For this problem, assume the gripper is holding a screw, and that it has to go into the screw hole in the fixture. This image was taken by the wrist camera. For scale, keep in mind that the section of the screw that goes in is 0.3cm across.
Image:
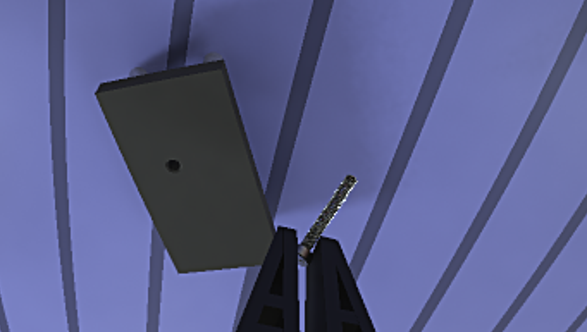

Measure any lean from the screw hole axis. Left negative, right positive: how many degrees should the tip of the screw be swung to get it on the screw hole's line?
-28°
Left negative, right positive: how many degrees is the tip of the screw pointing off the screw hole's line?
28°
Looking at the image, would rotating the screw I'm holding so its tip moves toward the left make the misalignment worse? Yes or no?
No
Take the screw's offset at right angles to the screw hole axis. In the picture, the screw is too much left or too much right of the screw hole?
Too much right
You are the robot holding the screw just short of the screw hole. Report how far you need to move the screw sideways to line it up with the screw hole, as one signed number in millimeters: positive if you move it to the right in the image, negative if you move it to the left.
-43.3 mm
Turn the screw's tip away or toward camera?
away
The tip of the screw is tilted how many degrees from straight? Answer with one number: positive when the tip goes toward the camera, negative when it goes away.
+21°
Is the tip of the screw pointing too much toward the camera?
Yes
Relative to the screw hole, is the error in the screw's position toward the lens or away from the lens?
Toward the lens
